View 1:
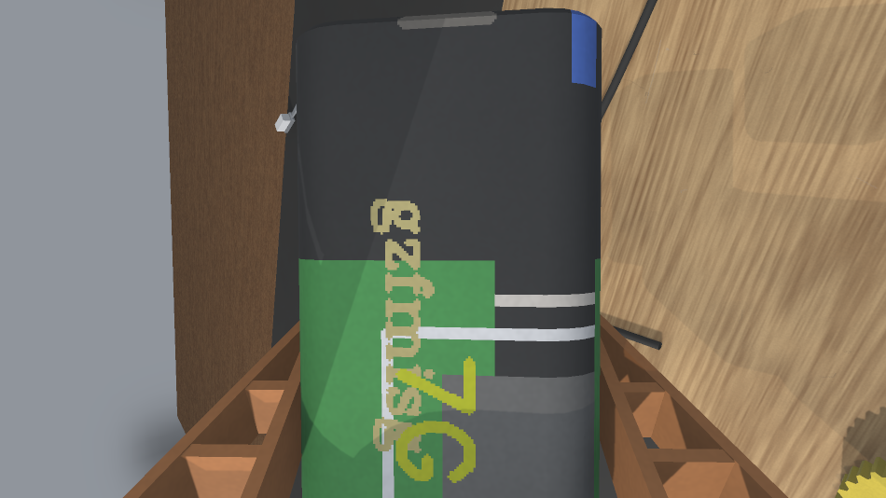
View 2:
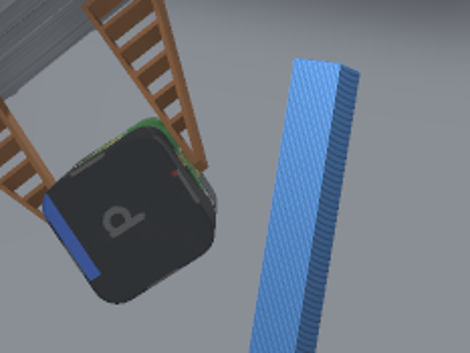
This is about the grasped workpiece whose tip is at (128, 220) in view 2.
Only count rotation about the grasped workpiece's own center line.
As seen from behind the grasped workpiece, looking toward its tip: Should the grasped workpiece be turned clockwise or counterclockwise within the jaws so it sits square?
Clockwise
